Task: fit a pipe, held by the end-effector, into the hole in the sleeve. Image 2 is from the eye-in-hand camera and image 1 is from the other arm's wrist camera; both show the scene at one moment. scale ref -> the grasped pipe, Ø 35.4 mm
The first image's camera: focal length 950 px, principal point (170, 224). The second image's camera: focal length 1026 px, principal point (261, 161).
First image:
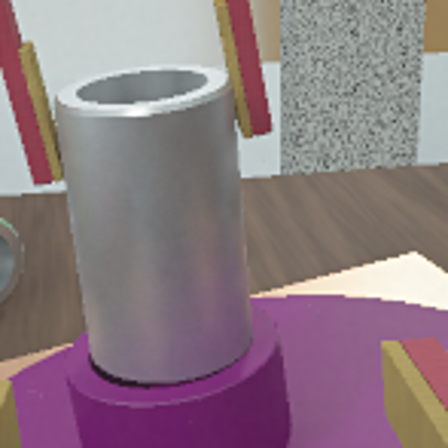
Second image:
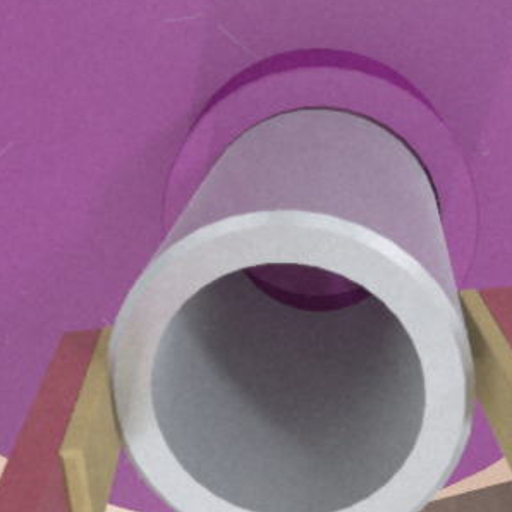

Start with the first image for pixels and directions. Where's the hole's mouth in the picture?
(170, 343)

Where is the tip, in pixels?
(171, 338)

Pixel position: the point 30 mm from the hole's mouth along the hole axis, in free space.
(147, 215)

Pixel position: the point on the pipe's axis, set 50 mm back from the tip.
(145, 114)

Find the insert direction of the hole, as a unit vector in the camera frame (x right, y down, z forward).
[0.16, 0.92, 0.36]

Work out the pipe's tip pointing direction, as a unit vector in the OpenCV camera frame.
[0.10, 0.92, 0.37]

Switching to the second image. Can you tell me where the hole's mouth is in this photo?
(319, 225)

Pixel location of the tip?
(317, 228)

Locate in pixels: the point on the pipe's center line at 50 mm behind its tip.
(291, 368)

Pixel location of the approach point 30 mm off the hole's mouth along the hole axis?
(321, 297)

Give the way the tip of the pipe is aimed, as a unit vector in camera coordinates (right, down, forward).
[0.10, -0.22, 0.97]

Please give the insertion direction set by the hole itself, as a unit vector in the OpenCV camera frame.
[0.05, -0.23, 0.97]

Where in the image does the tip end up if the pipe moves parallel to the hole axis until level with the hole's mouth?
(316, 225)

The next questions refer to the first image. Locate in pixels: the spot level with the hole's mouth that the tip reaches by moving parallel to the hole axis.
(172, 343)

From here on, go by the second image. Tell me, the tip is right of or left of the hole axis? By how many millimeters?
left, 0.3 mm
